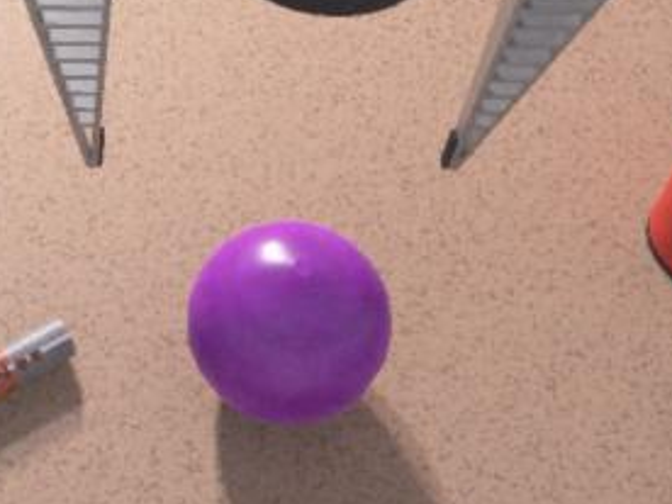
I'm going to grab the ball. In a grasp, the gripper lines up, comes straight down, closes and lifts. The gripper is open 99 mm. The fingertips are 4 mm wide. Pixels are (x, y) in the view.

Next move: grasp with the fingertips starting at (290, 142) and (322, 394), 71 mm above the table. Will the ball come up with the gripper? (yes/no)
no
